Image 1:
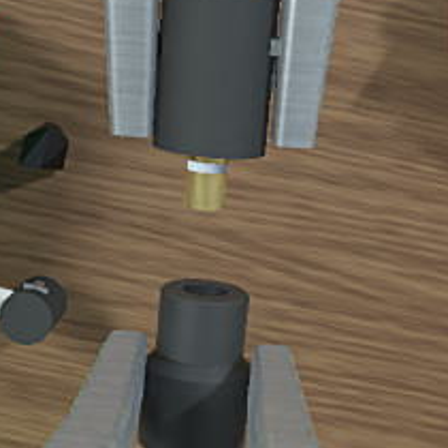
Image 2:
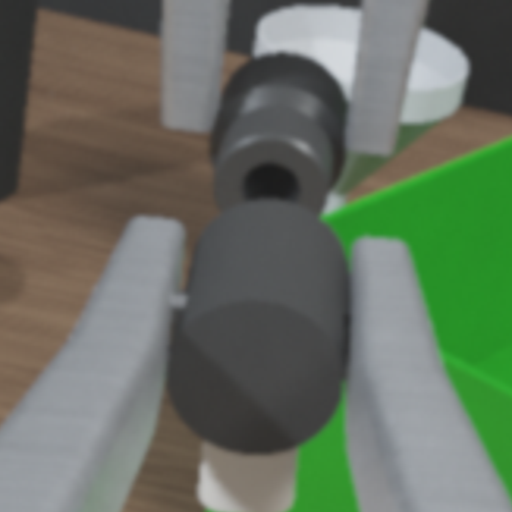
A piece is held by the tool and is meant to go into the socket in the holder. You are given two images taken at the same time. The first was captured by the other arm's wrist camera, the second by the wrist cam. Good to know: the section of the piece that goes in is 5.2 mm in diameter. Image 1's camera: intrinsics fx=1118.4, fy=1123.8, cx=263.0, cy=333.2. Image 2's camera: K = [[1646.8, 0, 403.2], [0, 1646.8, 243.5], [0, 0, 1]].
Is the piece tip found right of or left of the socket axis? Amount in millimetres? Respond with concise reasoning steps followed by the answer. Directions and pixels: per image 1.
Tip at (204,207), socket at (205,290)
Gap along the axis ≈ 11.3 mm
Pushed straight in, it lands at (196,289)
Its miss has a component of 8.7 px left
Scale that way ≈ 7.38 px/mm
Offset = 8.7 / 7.38 = 1.2 mm
=> Left, 1.2 mm
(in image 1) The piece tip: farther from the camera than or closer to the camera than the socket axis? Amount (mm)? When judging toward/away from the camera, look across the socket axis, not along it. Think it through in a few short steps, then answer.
Image 1: tip at (204,207), socket at (205,290)
Image 2: tip at (274,237), socket at (270,189)
Let g be the gap along the axis, d the offset away from image 1's camera, and s the offset to the right in image 1
s ≈ -1.2 mm
In image 1 it looks 10.9 mm out along the axis: 0.97 g + 0.26 d = 10.9
In image 2 it looks 4.5 mm out along the axis: 0.41 g + 0.91 d + 0.06 s = 4.5
Solving: g = 11.2 mm, d = 0.0 mm
=> 0.0 mm
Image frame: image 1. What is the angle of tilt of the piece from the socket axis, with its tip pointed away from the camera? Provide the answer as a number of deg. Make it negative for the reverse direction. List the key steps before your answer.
If it were straight, the piece would be seen about 79° from end-on
It's seen about 79° from end-on
Its rear end leans 79 - 79 = 0°
=> 0
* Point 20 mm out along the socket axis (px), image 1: (219,141)
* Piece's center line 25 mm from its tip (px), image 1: (220,10)
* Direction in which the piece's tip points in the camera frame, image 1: [-0.10, 0.95, 0.30]
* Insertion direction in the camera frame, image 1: [-0.11, 0.95, 0.29]
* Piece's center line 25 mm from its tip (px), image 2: (257,363)
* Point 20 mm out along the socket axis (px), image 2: (255,276)
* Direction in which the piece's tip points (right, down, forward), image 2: [-0.01, -0.43, 0.90]
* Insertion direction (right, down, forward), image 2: [0.00, -0.43, 0.90]
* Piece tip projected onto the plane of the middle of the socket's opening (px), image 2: (282,190)
